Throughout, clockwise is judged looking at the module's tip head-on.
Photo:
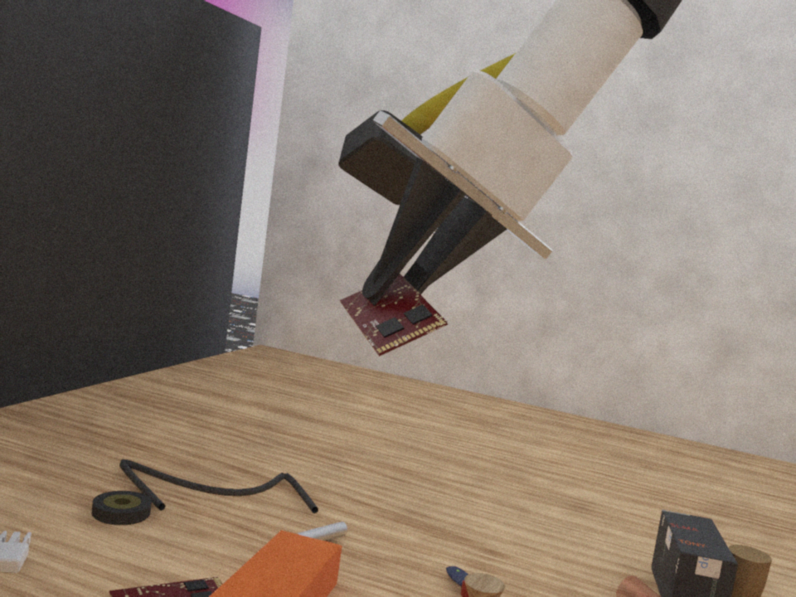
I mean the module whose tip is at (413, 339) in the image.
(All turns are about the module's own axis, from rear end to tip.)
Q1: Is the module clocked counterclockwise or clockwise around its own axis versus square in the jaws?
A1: clockwise
